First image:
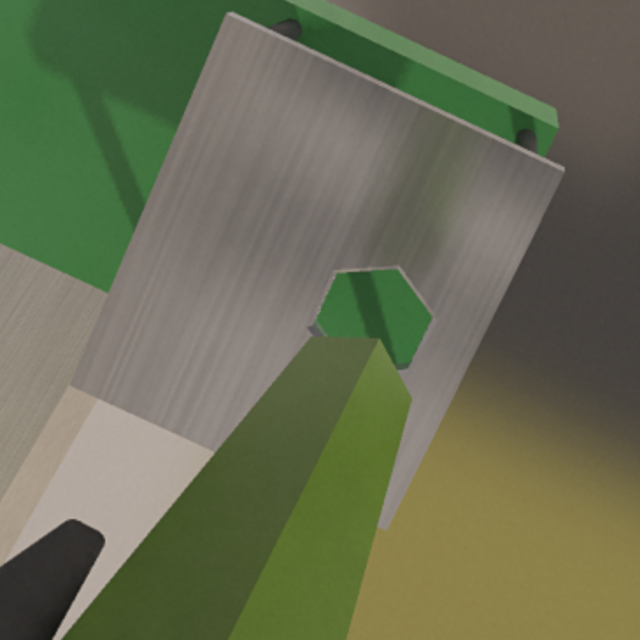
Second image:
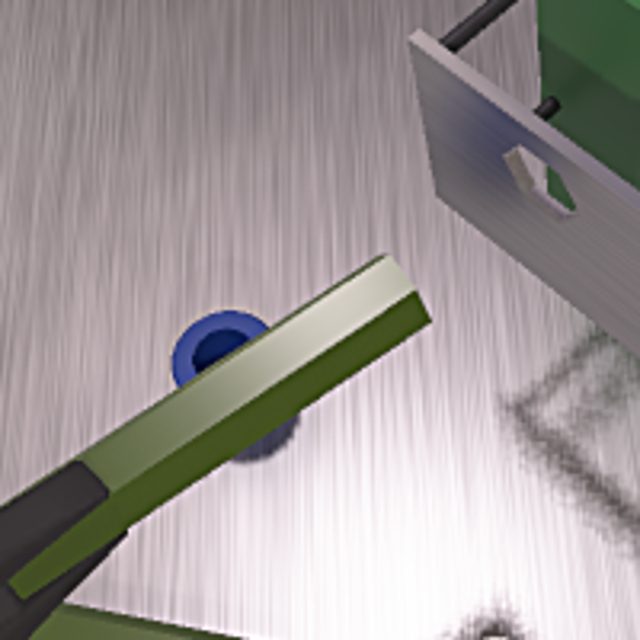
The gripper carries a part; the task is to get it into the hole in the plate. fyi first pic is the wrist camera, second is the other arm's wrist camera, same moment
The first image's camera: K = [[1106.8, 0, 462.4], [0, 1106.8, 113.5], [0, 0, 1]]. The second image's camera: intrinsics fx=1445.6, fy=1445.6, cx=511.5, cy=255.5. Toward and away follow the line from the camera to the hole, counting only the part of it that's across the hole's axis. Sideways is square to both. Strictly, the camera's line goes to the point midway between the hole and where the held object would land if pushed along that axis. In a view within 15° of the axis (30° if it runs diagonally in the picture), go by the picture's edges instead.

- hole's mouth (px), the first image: [371, 323]
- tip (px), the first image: [343, 396]
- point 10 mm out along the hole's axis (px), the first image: [364, 342]
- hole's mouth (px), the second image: [541, 185]
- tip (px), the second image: [406, 287]
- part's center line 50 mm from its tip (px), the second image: [222, 410]
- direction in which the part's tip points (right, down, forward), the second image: [0.81, -0.55, 0.22]
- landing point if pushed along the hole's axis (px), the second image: [529, 177]
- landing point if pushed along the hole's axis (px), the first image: [379, 305]

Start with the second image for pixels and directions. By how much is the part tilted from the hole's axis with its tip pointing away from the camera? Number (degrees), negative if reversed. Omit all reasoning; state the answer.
-7

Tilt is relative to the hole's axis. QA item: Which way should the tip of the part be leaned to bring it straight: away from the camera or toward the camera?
The tip should be leaned 7° away from the camera.

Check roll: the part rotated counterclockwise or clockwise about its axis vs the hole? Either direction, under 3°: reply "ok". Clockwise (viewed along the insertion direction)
clockwise

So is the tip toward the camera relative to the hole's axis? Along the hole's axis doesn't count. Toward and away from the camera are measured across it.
no

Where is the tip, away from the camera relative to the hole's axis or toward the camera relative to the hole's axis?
away

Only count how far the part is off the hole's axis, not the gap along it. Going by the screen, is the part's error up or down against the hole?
The error is up on the screen.

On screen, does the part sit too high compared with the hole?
Yes

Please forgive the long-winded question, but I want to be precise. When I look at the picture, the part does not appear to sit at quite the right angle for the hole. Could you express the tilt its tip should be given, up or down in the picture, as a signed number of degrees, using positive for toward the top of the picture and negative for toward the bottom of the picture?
+8°

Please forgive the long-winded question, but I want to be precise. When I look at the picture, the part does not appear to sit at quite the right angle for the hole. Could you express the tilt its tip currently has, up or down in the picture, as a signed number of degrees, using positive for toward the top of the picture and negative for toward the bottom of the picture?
-8°
